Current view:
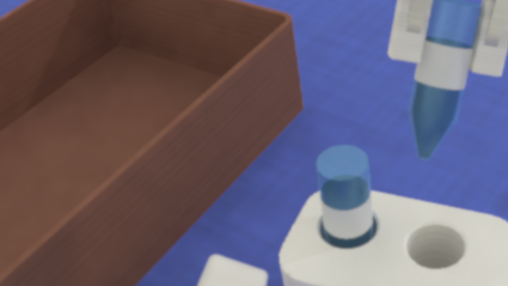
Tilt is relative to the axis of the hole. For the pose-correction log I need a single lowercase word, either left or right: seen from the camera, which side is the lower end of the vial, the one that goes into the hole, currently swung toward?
left

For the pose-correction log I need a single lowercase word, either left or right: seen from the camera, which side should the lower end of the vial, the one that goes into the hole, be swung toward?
right

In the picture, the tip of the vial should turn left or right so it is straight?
right

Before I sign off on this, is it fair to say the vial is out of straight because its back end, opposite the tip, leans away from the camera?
Yes

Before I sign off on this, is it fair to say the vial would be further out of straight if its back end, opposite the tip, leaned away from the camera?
Yes

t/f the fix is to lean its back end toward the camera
true

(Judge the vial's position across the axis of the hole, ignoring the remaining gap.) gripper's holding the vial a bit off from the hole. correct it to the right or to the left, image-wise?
to the right

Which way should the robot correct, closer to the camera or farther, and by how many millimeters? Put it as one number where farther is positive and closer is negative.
-21.3 mm

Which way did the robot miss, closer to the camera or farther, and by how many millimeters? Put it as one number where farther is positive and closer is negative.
+21.3 mm
